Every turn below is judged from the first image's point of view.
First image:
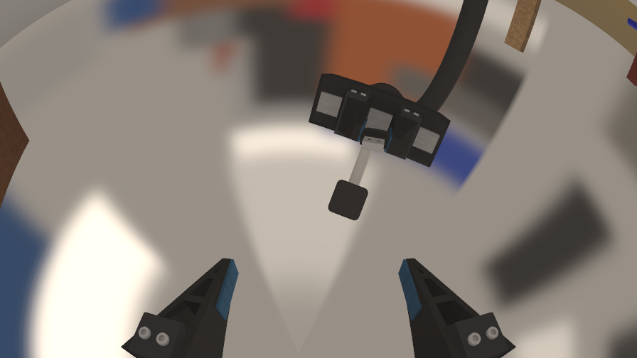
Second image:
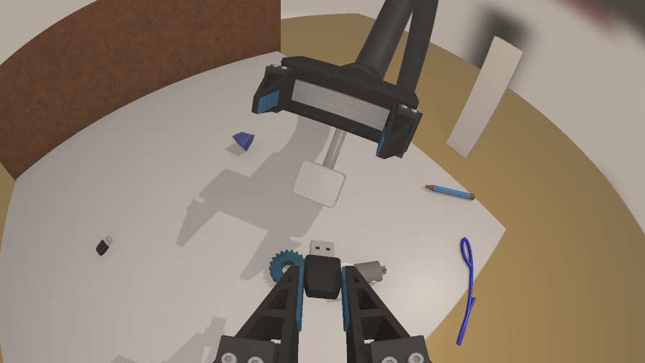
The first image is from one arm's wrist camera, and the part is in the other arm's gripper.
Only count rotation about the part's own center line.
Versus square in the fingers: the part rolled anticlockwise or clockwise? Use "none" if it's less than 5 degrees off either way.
Anticlockwise
